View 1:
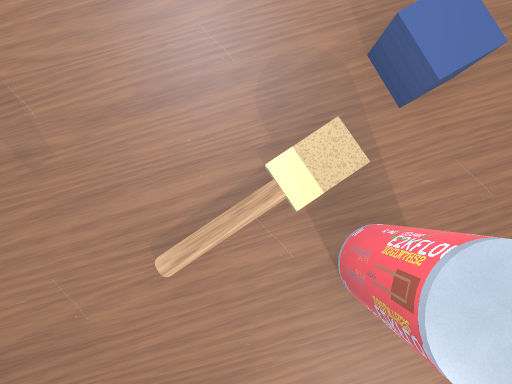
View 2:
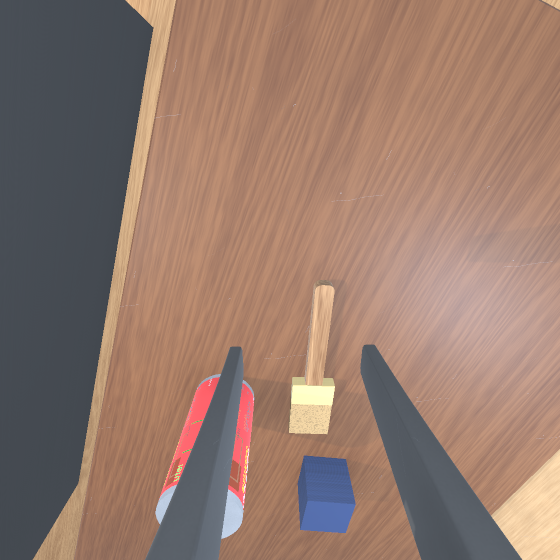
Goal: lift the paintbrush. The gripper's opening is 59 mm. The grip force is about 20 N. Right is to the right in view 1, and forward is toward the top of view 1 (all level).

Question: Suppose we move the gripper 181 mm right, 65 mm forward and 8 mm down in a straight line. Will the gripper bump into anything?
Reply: No
